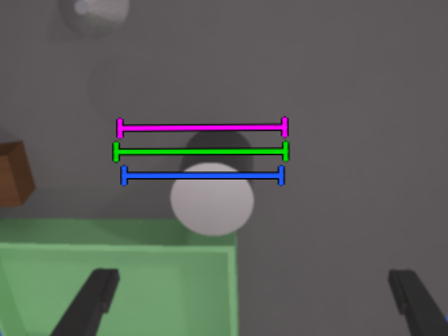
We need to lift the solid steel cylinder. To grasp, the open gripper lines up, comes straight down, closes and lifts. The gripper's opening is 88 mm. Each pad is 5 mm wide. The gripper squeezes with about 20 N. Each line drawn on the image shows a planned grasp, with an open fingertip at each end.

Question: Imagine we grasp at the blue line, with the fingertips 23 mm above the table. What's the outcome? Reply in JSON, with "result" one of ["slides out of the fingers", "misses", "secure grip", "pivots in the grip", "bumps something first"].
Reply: {"result": "secure grip"}
